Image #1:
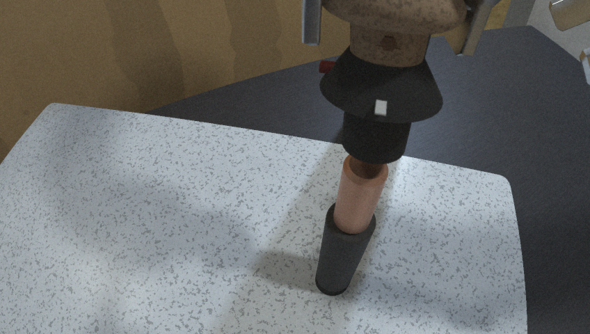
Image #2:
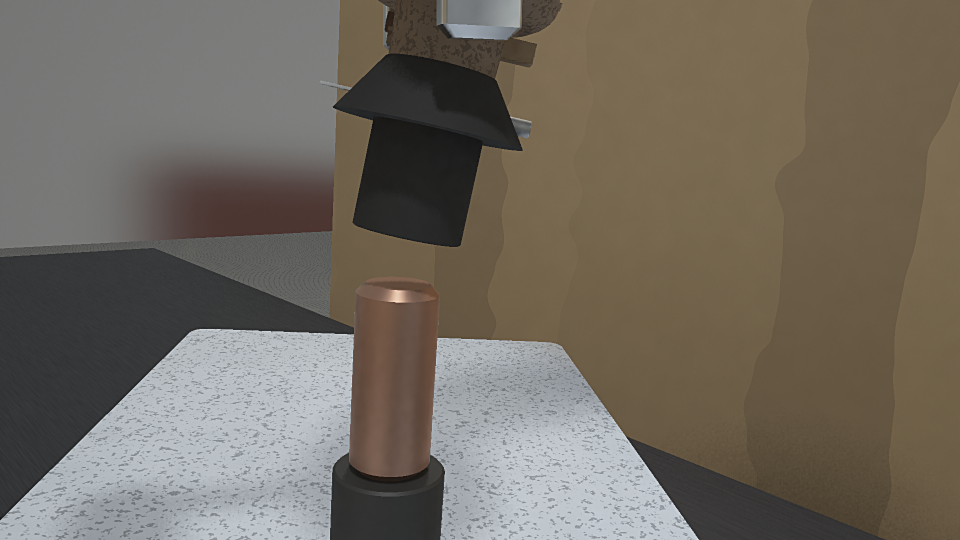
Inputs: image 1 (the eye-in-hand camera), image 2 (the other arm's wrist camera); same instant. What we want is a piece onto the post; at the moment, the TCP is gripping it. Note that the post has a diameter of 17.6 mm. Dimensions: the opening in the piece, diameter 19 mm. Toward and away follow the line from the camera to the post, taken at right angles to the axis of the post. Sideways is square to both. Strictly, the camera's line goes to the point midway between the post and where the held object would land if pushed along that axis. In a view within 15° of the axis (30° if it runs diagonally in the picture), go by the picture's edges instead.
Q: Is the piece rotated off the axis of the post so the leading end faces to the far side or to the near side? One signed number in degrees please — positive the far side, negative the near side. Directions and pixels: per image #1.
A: -8

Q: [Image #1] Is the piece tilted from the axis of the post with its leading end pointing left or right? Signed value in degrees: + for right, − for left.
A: 4

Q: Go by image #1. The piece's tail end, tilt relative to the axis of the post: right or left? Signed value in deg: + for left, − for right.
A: 4

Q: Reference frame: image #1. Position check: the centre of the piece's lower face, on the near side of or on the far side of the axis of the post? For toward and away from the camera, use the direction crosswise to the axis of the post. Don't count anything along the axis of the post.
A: Far side

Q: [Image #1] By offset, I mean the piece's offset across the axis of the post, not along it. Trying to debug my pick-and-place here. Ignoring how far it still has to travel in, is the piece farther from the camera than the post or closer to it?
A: Farther
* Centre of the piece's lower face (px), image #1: (373, 143)
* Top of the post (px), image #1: (366, 164)
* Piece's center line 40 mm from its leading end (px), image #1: (389, 32)
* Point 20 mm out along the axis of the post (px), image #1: (377, 125)
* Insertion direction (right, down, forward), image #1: [0.00, 0.63, 0.78]
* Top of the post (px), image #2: (398, 283)
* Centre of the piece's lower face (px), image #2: (406, 234)
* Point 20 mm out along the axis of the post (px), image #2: (403, 187)
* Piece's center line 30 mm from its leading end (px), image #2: (437, 89)
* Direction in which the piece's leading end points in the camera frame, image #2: [-0.22, 0.97, 0.11]
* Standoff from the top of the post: 10.4 mm
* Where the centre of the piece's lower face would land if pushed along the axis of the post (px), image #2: (404, 284)
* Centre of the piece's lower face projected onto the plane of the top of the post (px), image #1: (368, 162)

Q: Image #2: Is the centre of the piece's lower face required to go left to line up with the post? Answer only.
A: Yes

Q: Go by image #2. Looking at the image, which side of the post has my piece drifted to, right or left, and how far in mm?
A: Right, 1.2 mm
